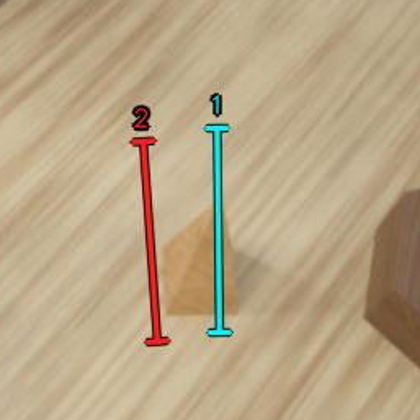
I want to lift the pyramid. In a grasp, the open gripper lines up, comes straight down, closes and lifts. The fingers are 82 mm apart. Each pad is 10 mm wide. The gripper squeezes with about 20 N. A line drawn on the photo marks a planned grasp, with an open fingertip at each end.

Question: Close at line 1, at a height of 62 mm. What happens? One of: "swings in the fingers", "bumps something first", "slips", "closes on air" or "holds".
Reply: holds
